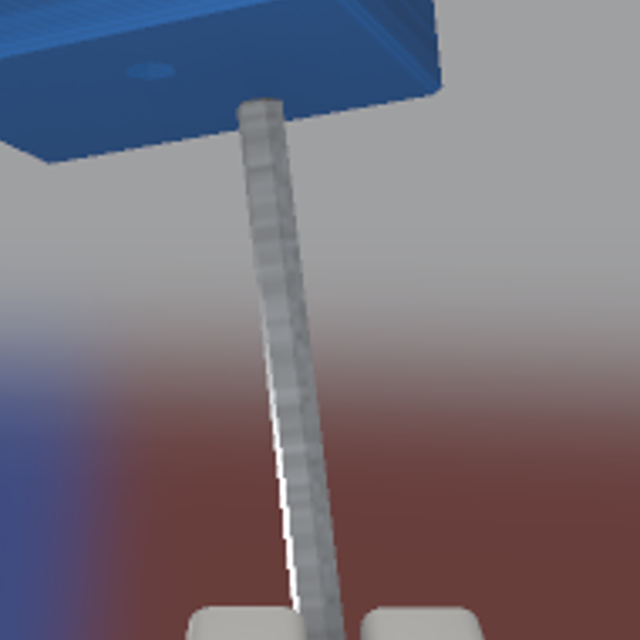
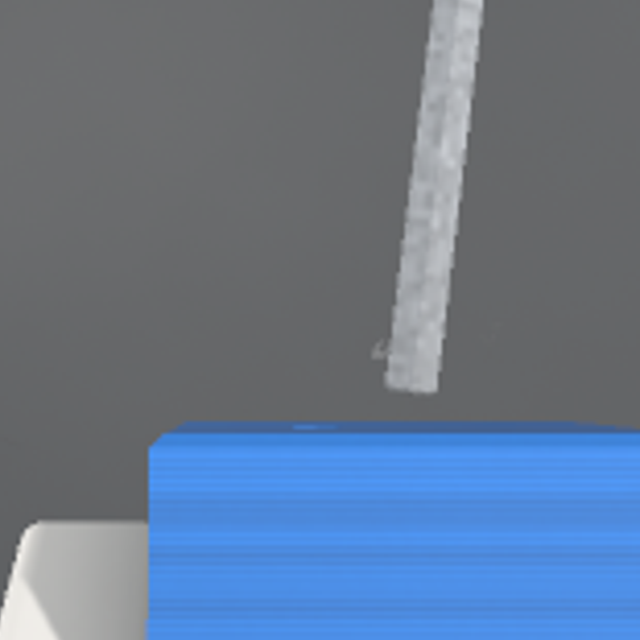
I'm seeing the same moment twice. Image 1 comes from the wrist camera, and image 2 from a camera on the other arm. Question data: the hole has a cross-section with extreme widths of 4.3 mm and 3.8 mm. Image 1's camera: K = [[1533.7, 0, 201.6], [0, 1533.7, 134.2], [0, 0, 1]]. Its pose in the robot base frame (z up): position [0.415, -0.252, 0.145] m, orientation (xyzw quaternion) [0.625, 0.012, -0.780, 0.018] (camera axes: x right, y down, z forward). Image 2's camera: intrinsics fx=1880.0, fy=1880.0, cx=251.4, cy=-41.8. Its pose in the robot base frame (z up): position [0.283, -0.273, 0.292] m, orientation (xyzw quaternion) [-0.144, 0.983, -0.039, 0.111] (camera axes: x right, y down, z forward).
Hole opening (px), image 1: (150, 70)
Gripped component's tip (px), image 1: (259, 102)
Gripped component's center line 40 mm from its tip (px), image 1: (318, 618)
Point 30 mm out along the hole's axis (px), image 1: (167, 460)
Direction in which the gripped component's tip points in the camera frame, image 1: [-0.11, -0.98, 0.17]
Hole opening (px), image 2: (316, 425)
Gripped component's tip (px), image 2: (410, 393)
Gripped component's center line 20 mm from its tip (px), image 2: (446, 95)
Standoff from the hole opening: 2 mm
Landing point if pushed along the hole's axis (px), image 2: (410, 423)
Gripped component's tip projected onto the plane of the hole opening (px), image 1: (257, 79)
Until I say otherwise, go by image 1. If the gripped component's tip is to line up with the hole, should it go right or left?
Left
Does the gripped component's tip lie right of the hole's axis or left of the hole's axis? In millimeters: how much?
Right, 8 mm
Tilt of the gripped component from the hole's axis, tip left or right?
Left
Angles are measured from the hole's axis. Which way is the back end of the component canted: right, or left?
It's canted right.
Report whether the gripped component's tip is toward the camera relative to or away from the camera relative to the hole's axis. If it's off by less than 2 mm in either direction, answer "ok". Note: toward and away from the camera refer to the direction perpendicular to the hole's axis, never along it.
Away
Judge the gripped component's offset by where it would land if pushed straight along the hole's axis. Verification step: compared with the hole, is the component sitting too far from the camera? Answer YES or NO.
YES
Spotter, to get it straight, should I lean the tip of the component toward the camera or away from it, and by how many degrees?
Away from the camera, 7.6°
